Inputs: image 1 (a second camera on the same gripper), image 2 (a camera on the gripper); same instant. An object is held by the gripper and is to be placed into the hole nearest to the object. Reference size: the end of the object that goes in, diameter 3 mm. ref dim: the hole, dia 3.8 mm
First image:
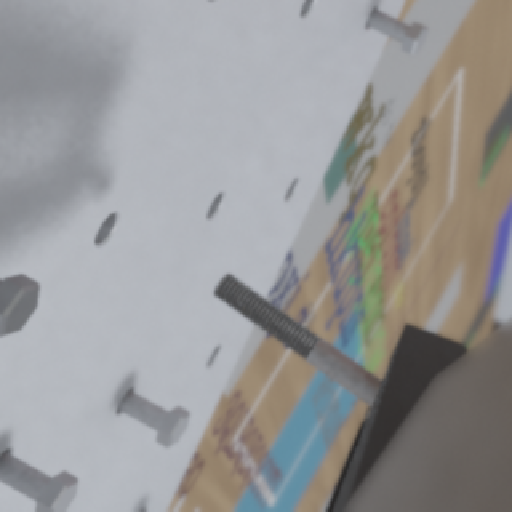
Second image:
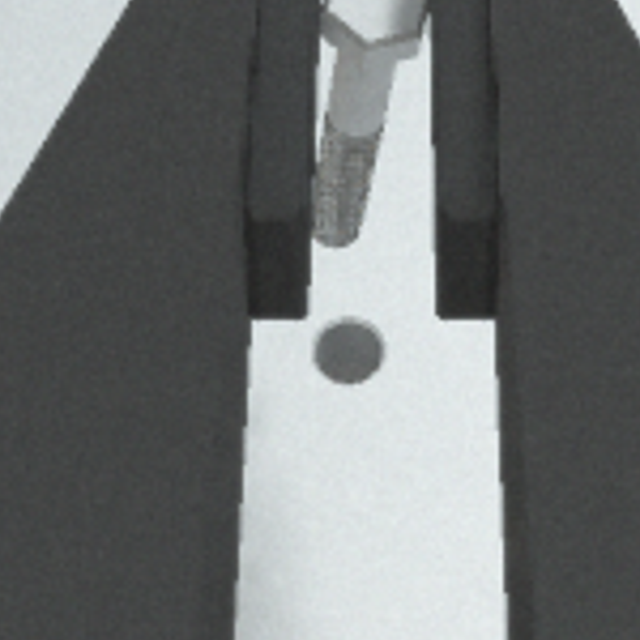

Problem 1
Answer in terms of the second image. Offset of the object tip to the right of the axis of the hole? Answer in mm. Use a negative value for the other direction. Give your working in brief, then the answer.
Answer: Tip at (334, 224), hole at (348, 350)
Gap along the axis ≈ 13.9 mm
Pushed straight in, it lands at (339, 346)
Its miss has a component of 9.3 px to the left
Scale that way ≈ 17.5 px/mm
Offset = 9.3 / 17.5 = 0.5 mm
Answer: -0.5
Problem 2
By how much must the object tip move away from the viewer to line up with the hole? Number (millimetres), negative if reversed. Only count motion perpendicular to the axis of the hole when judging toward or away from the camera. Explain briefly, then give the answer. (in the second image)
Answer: The second image: tip at (334, 224), hole at (348, 350)
The first image: tip at (221, 283), hole at (107, 229)
Let g be the gap along the axis, d the offset away from the second image's camera, and s the offset to the right in the second image
s ≈ -0.5 mm
In the second image it looks 6.5 mm out along the axis: 0.45 g + 0.89 d = 6.5
In the first image it looks 13.0 mm out along the axis: 0.93 g + 0.31 d + 0.19 s = 13.0
Solving: g = 14.0 mm, d = 0.2 mm
Answer: -0.2
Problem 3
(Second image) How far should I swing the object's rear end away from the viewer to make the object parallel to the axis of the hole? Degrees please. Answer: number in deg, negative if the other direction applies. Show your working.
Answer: If it were straight, the object would be seen about 30° from end-on
It's seen about 27° from end-on
Its rear end leans 30 - 27 = 3° toward the viewer, so its tip points away from the viewer
Answer: 3
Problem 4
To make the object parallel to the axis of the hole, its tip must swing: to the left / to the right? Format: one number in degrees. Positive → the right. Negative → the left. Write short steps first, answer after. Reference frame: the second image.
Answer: Tip at (334, 224)
20 mm back along its center line: (371, 30)
If it were straight, that would be at (326, 6)
The difference has a component of 44.5 px to the right
At about 21.73 px/mm, that's 44.5 / 21.73 = 2.0 mm
Its rear end leans asin(2.0 / 20) = 6° that way, so its tip points to the left
Answer: 6
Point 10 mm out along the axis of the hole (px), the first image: (187, 272)
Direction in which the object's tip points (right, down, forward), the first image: [-0.83, -0.55, 0.14]
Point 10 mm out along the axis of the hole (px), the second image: (345, 264)
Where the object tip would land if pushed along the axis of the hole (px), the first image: (110, 224)
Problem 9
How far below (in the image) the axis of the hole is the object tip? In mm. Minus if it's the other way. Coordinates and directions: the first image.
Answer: -0.6
